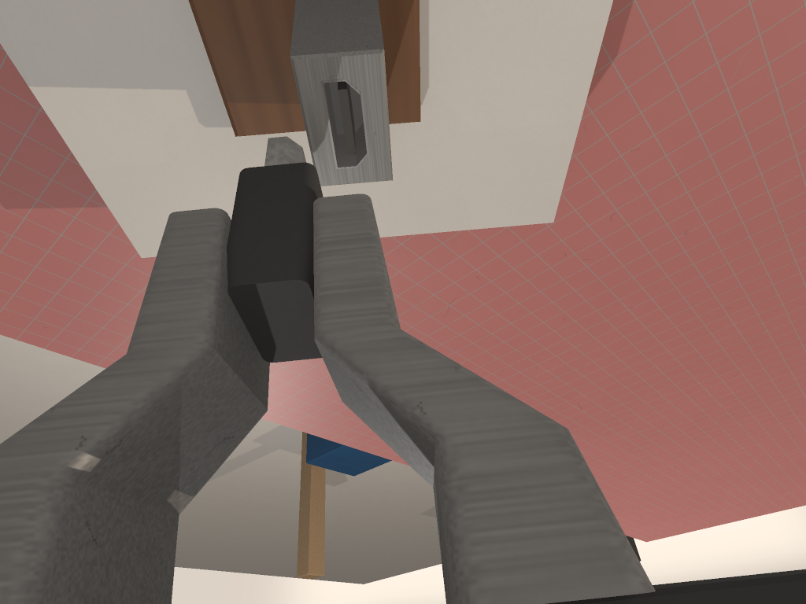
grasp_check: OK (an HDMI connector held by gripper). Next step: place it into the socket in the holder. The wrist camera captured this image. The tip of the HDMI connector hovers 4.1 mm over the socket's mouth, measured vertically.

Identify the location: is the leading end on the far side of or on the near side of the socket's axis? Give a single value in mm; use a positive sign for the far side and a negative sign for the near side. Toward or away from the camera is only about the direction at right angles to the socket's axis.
+6
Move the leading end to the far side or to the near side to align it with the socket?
Near side
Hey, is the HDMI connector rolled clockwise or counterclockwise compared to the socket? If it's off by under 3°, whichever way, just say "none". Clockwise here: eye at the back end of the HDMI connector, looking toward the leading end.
none
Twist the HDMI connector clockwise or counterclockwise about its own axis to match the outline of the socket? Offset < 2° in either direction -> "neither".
neither
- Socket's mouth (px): x=347, y=126
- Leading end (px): x=294, y=174
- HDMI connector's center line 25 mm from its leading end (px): x=285, y=303
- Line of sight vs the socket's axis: 33°
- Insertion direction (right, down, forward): [-0.08, -0.79, 0.61]
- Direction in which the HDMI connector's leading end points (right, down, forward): [-0.08, -0.79, 0.61]
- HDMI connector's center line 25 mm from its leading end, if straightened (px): x=285, y=303
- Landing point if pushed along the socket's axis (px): x=296, y=158
